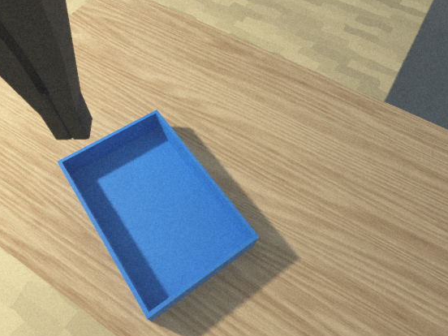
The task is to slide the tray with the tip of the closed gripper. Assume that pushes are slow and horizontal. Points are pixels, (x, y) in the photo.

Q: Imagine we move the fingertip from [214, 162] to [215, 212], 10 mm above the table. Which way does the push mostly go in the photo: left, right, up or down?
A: down

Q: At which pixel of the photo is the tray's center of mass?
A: [155, 205]

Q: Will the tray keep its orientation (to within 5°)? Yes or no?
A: No
